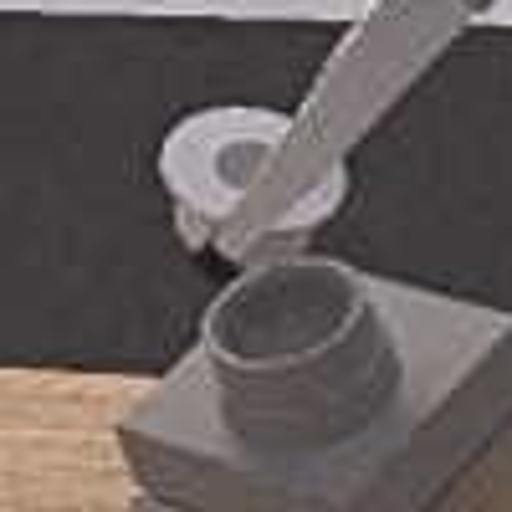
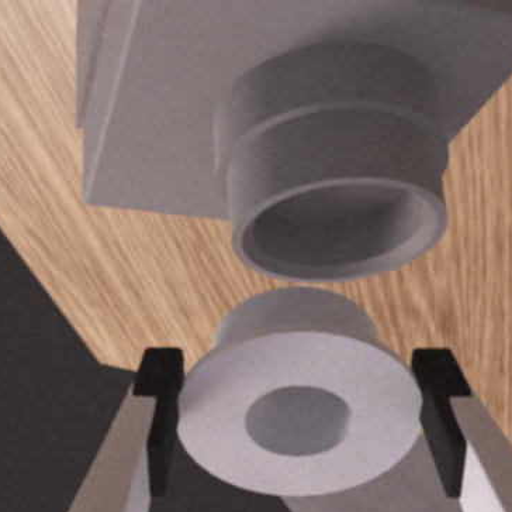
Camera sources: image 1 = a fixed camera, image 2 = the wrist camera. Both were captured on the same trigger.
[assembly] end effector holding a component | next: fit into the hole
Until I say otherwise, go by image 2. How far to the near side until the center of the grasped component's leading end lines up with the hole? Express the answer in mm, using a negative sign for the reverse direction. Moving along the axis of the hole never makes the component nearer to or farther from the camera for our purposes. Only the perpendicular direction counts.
7.2
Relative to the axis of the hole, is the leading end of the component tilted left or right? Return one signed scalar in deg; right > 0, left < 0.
1
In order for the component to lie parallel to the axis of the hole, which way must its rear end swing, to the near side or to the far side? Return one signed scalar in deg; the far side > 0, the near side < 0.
26
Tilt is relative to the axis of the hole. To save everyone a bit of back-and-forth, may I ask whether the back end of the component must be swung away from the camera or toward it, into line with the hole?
Away
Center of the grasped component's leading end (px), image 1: (242, 224)
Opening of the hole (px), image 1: (283, 311)
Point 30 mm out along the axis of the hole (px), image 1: (246, 208)
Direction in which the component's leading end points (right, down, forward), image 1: [-0.19, 0.77, 0.61]
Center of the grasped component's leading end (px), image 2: (296, 351)
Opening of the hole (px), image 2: (338, 236)
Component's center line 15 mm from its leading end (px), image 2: (298, 413)
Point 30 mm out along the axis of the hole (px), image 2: (355, 396)
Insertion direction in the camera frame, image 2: [-0.06, -0.95, 0.31]
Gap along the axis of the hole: 18.4 mm
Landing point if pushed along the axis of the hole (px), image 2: (288, 260)
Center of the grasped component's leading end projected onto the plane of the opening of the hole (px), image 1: (264, 286)
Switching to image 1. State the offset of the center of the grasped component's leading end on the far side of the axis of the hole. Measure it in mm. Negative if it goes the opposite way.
11.8
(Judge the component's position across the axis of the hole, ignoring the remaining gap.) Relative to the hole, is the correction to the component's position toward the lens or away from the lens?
Toward the lens
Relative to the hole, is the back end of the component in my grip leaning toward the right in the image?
Yes
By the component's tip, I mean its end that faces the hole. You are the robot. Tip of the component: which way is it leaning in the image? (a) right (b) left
b
